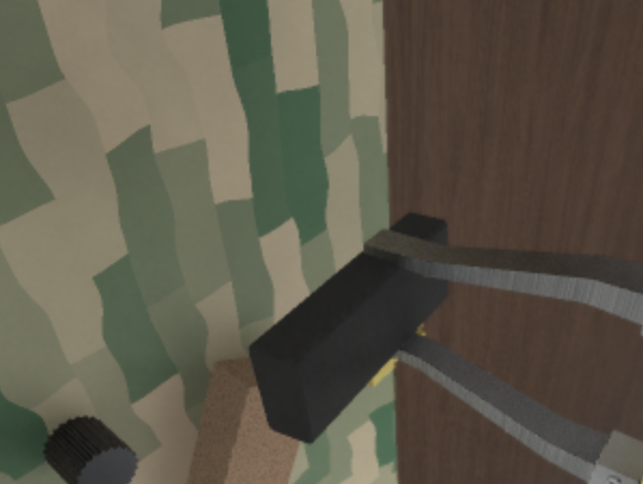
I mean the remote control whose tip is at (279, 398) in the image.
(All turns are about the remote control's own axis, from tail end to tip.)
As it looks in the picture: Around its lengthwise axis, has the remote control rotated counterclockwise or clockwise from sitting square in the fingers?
Counterclockwise
